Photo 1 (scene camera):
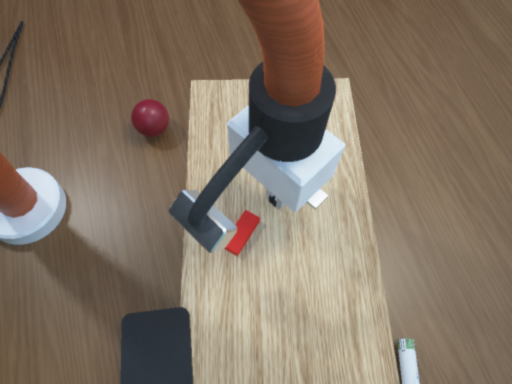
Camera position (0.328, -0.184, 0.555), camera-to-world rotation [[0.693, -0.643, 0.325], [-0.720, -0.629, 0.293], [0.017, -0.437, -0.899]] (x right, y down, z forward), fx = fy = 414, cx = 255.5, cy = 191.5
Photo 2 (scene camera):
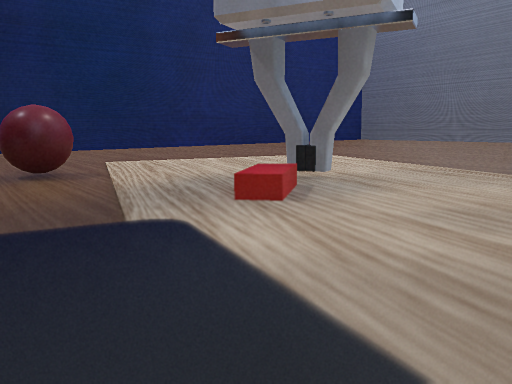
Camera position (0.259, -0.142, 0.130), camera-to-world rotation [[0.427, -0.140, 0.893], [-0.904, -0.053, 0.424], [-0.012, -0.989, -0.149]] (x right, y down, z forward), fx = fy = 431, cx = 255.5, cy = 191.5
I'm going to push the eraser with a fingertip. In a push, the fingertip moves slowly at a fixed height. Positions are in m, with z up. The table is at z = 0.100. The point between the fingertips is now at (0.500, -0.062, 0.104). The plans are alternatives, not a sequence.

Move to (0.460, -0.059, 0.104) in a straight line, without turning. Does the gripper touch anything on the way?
Yes

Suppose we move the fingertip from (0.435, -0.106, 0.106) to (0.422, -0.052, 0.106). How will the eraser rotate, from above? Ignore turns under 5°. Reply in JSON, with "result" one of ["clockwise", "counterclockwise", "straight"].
{"result": "clockwise"}

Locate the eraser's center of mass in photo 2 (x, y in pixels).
(269, 179)

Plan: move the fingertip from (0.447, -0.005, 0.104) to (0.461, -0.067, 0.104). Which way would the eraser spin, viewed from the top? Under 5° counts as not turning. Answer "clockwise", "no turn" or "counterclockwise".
clockwise

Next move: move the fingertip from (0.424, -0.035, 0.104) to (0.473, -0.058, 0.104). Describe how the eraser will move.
It slides, and turns clockwise by about 30° (seen from above).

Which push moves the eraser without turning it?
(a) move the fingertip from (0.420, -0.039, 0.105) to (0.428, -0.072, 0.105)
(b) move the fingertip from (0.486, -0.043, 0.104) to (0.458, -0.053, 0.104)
(b)

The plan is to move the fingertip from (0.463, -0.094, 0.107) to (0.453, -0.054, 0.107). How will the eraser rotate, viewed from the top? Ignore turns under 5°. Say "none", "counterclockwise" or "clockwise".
counterclockwise

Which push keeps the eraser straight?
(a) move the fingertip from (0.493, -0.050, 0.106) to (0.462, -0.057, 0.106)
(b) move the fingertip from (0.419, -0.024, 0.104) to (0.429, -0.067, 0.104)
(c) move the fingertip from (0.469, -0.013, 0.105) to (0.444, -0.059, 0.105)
(a)

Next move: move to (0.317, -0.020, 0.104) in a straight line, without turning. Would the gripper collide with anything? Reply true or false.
true

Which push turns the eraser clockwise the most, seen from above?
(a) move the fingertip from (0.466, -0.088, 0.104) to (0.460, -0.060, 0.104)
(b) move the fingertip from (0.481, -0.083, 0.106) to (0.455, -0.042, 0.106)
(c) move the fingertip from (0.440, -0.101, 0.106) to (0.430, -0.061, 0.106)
(c)
